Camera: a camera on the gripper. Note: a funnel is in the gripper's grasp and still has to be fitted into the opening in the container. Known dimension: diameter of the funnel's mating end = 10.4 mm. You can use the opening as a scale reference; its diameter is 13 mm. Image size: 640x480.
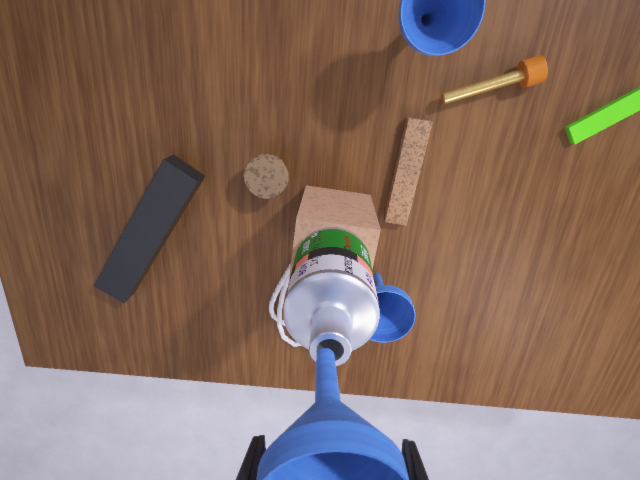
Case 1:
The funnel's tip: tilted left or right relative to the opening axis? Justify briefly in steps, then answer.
Tip at (325, 355)
50 mm back along its center line: (330, 451)
If it were straight, that would be at (321, 451)
The difference has a component of 9.2 px right
At about 2.9 px/mm, that's 9.2 / 2.9 = 3.2 mm
Its back end leans asin(3.2 / 50) = 4° that way, so its tip points left
Final answer: left
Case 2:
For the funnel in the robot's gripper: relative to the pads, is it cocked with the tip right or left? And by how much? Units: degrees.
4° left
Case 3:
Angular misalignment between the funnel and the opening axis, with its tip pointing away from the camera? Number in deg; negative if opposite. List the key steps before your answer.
Tip at (325, 355)
50 mm back along its center line: (330, 451)
If it were straight, that would be at (321, 451)
The difference has a component of 0.4 px toward the camera
At about 2.06 px/mm, that's 0.4 / 2.06 = 0.2 mm
Its back end leans asin(0.2 / 50) = 0° that way
Final answer: 0
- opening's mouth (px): (330, 350)
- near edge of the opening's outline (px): (330, 339)
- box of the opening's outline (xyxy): [316, 339, 344, 361]
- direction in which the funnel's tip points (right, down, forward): [-0.02, -0.38, 0.92]
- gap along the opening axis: 1.7 mm
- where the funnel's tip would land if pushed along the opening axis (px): (325, 353)
